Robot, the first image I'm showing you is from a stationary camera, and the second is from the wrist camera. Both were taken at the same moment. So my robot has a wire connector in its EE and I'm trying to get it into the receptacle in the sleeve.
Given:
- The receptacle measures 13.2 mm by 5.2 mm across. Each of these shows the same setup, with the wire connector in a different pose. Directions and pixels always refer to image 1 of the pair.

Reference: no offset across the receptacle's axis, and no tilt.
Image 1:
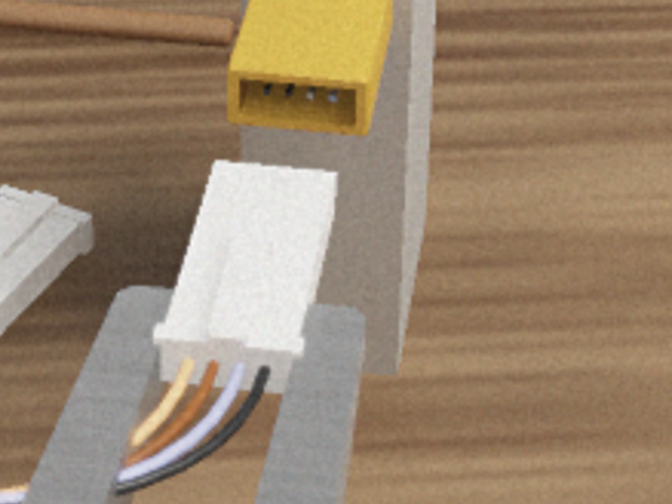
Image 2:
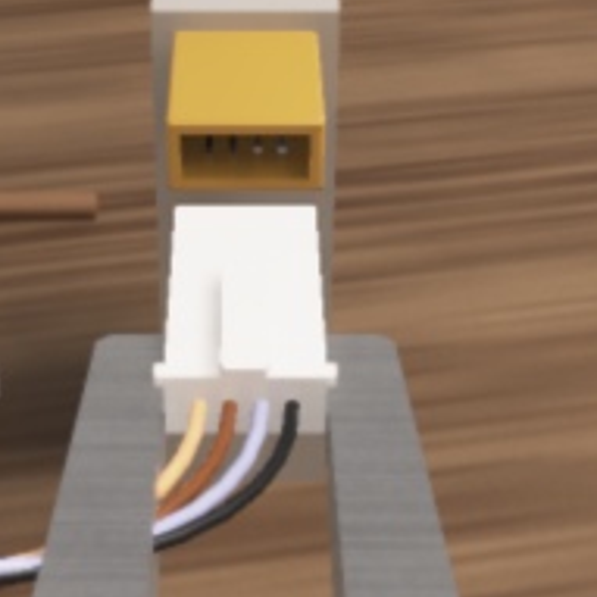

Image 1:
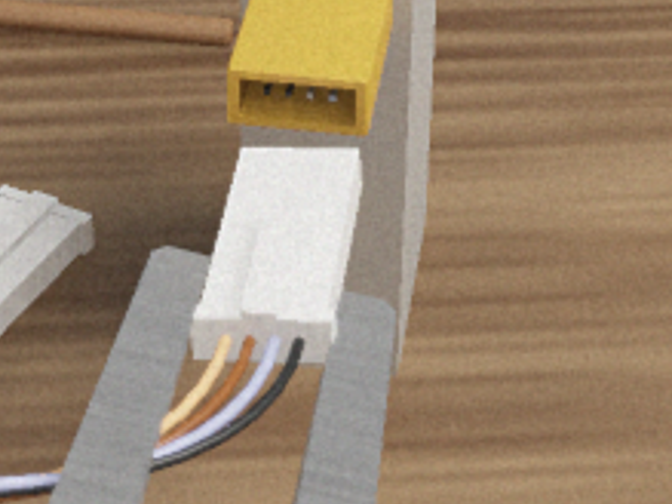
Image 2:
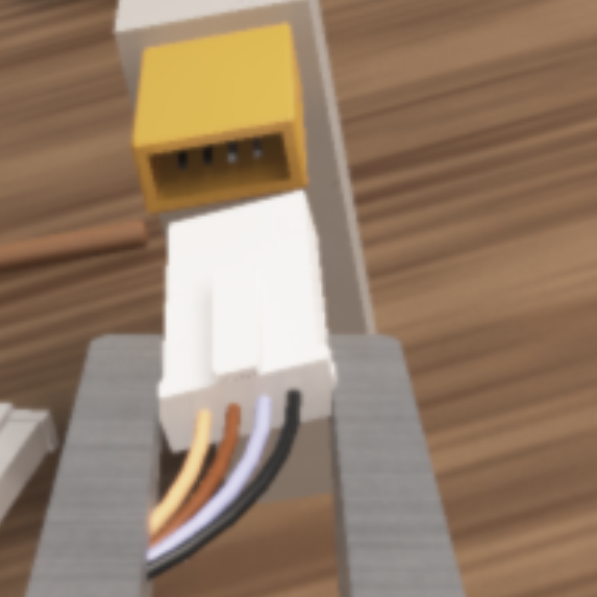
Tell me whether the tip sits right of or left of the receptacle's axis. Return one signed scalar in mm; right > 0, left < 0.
2.3
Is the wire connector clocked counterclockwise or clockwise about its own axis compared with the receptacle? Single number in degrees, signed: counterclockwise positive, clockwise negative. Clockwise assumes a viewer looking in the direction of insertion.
5
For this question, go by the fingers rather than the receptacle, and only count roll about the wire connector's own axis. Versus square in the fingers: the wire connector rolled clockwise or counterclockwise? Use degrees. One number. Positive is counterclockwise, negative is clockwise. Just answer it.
15
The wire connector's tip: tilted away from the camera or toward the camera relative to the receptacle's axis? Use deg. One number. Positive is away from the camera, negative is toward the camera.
0
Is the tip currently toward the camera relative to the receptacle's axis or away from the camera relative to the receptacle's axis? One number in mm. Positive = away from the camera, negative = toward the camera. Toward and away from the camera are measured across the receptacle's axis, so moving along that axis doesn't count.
3.0
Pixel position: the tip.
(302, 165)
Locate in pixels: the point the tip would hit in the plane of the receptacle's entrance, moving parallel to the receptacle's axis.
(311, 128)

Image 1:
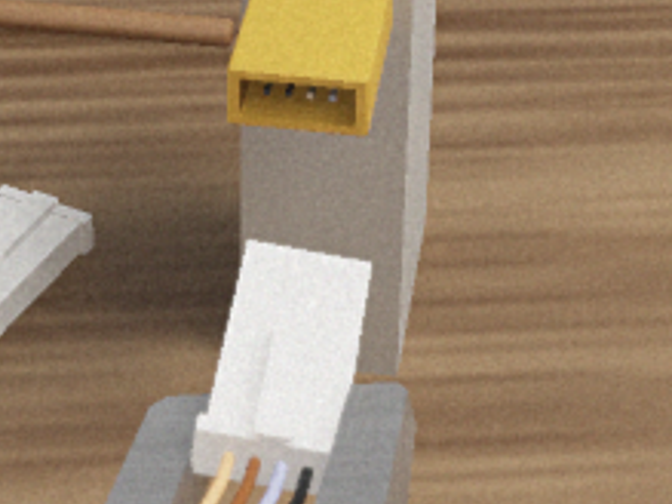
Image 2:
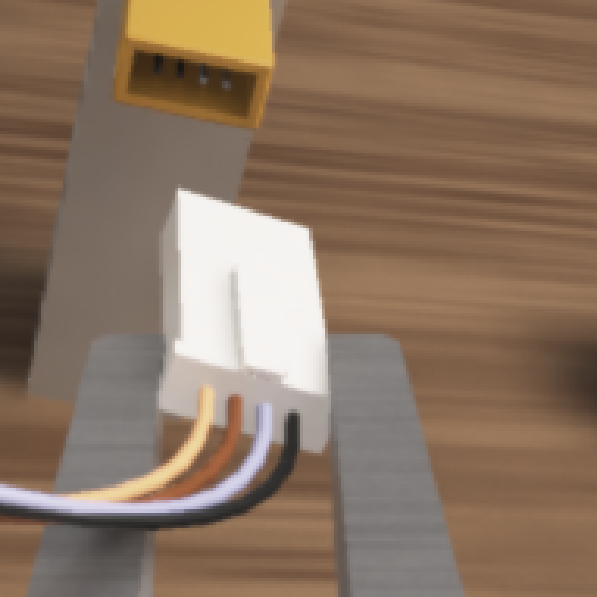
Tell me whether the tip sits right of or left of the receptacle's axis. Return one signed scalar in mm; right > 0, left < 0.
5.4
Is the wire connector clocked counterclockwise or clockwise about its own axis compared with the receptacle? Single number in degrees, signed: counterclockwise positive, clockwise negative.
-7
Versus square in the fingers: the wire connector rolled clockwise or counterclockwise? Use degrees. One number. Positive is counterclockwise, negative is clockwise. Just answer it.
-20
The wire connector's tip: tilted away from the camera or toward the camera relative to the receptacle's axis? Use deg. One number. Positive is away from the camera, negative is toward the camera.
1
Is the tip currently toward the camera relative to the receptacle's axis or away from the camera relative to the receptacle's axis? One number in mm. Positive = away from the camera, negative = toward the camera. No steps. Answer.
1.7
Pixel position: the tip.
(306, 268)
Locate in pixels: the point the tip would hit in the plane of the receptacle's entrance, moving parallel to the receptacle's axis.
(340, 126)

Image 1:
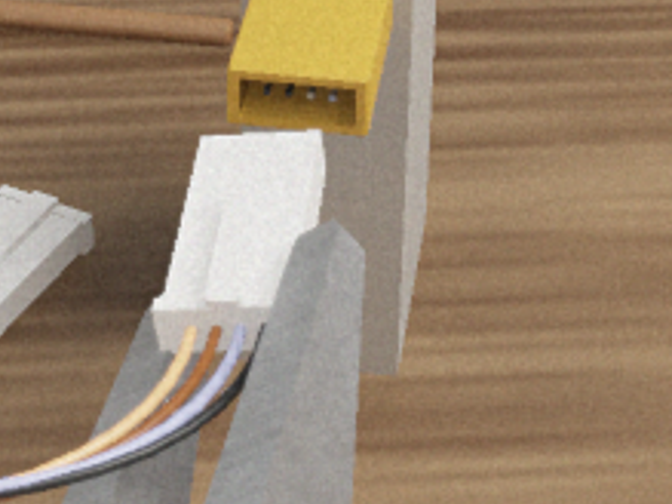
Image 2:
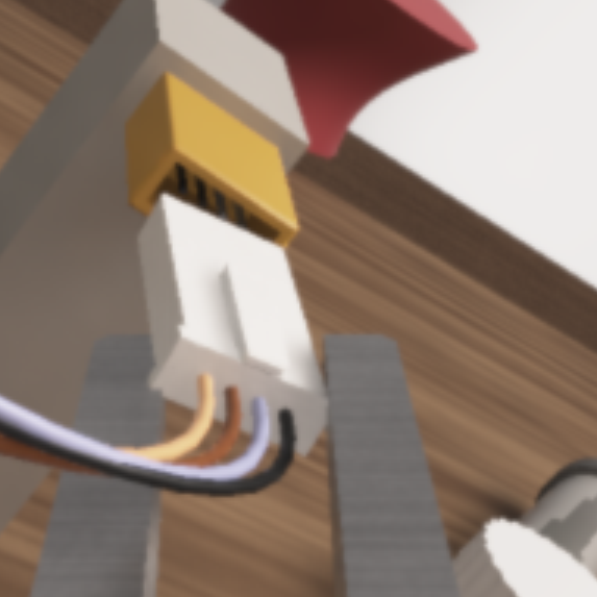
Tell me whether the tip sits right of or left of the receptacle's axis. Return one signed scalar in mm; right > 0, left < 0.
-2.1
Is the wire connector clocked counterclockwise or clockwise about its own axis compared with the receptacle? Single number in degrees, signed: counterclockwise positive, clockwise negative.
8
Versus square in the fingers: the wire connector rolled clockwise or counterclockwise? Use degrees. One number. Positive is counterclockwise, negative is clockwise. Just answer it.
-29
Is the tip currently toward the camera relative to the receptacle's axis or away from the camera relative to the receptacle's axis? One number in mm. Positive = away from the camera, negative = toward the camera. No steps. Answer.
-0.5
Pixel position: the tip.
(264, 150)
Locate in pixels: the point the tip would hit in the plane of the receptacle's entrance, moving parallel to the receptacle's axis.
(280, 94)
